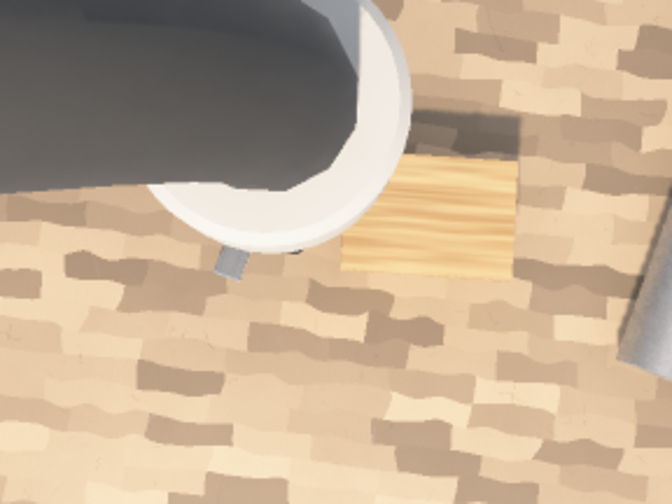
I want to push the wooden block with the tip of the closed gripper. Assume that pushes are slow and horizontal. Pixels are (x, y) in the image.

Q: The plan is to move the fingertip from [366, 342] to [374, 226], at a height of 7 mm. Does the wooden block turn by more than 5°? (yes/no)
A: yes
